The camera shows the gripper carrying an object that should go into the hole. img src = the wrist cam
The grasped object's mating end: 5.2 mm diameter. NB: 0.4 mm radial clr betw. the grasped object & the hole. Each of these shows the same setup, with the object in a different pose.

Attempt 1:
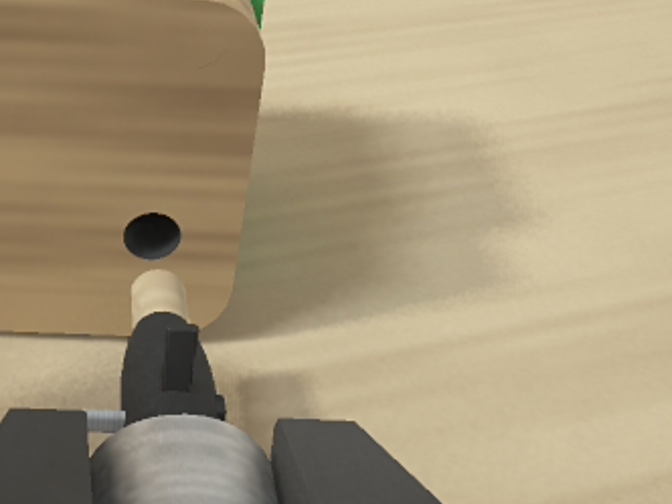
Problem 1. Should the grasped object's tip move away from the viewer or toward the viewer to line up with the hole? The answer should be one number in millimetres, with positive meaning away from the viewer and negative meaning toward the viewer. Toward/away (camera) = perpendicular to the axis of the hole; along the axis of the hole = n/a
0.0
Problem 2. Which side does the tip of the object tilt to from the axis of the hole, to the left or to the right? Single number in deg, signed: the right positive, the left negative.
0.0
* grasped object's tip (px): [157, 290]
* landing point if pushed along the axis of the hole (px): [152, 236]

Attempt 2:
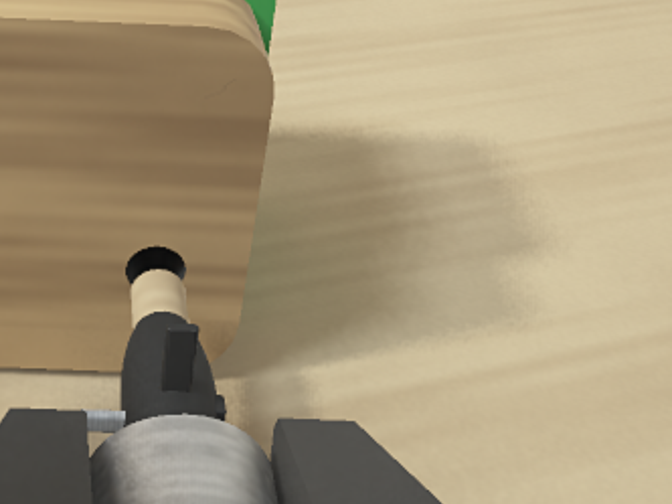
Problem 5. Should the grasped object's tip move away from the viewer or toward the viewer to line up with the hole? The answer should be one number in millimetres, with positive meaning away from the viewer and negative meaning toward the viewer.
0.0
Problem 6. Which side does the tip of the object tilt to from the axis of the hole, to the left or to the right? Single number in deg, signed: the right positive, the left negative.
0.0
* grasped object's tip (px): [157, 290]
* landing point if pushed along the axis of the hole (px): [155, 270]

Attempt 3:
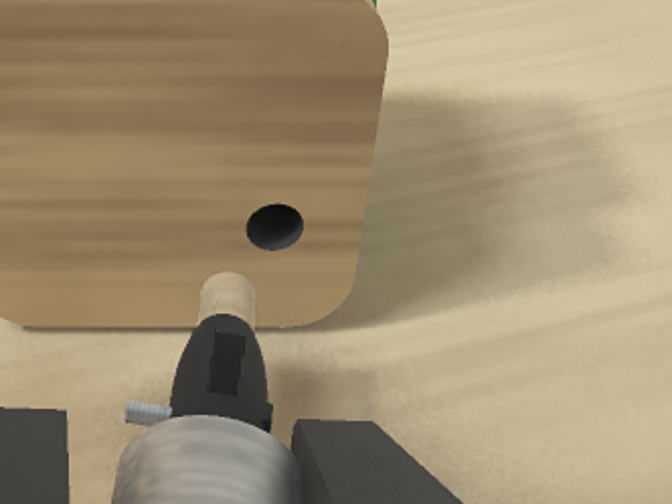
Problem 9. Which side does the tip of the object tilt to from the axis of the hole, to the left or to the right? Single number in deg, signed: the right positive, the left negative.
9.5
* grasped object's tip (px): [229, 292]
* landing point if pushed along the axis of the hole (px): [217, 230]

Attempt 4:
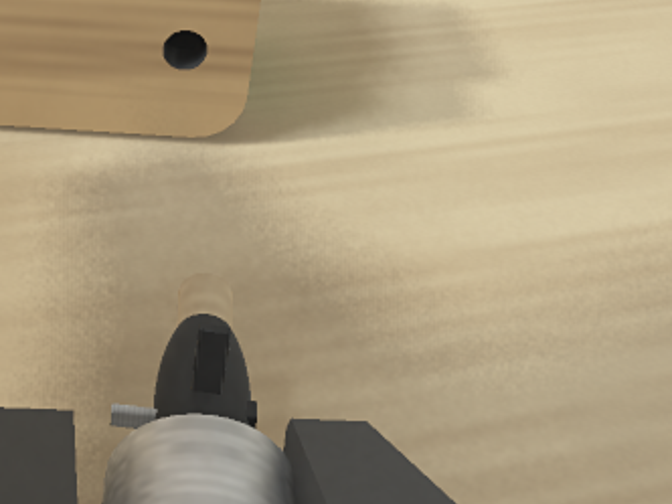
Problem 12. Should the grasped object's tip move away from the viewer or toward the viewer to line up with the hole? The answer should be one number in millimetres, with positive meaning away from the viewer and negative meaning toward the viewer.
-0.2
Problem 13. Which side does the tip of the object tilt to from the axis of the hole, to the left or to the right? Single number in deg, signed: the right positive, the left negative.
4.0
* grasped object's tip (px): [205, 293]
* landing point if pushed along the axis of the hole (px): [184, 51]

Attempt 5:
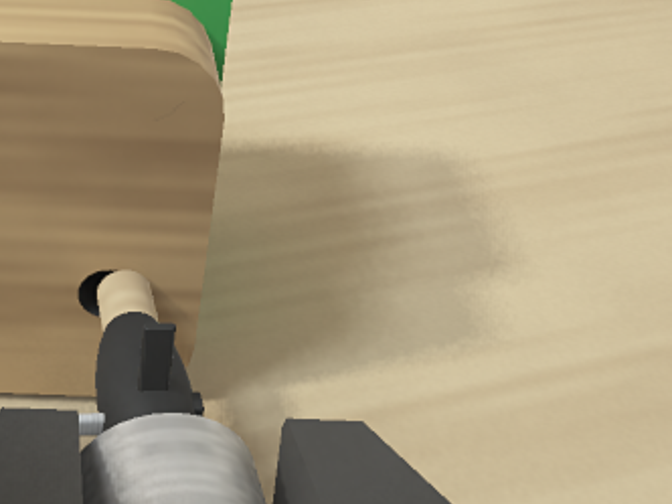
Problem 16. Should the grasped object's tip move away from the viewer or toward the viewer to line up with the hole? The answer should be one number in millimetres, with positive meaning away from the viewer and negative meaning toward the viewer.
0.6
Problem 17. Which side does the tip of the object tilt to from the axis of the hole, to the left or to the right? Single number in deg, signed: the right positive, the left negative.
-4.7
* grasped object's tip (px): [123, 290]
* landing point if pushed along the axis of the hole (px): [123, 288]

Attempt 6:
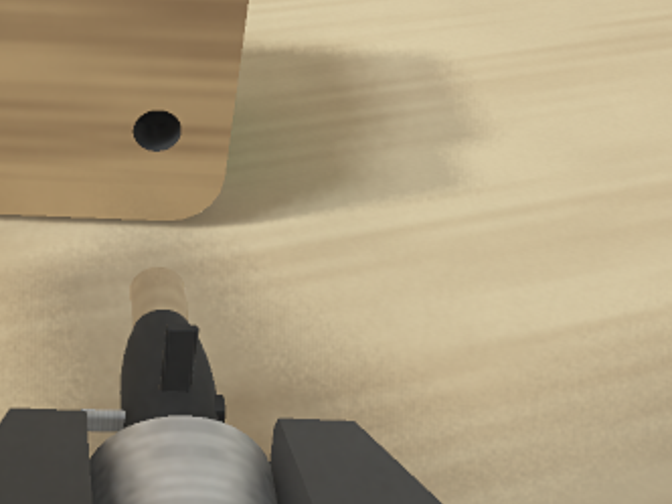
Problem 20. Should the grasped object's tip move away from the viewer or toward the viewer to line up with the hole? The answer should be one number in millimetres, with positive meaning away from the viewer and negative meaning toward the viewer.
3.7
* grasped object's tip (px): [157, 287]
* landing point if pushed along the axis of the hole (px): [139, 106]

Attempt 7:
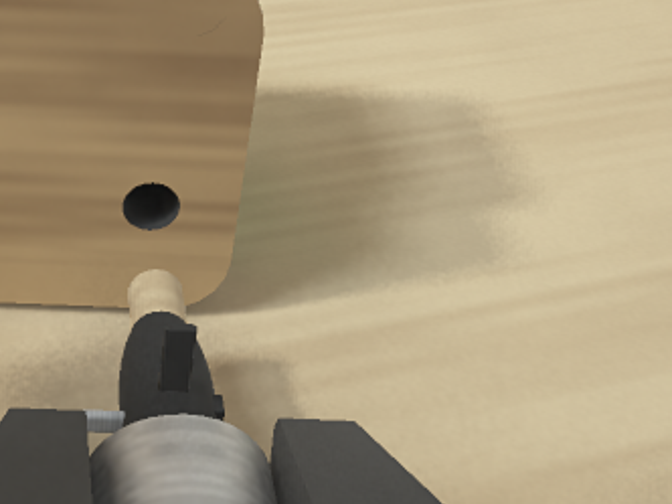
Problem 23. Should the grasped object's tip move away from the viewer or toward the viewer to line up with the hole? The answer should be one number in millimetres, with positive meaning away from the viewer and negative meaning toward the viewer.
-2.4
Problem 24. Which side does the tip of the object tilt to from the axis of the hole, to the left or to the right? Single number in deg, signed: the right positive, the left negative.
-0.3
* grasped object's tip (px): [155, 290]
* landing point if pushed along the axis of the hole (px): [148, 226]

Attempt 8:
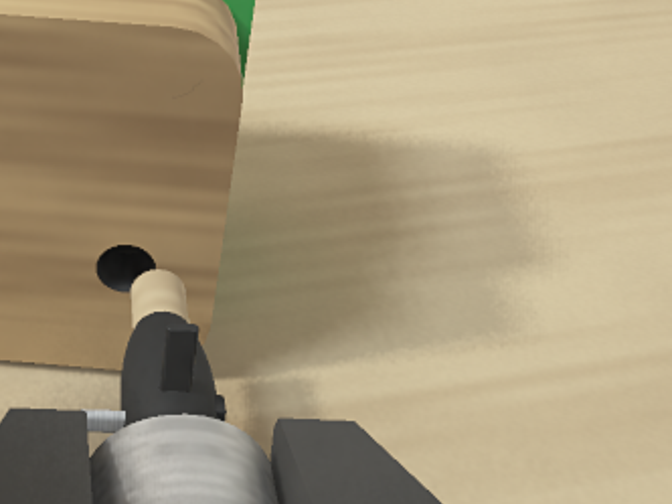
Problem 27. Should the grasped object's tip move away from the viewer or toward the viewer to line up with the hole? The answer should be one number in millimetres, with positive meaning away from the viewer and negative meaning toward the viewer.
-0.3
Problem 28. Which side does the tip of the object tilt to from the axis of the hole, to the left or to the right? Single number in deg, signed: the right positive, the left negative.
-4.0
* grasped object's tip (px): [157, 290]
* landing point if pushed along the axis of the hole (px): [157, 272]
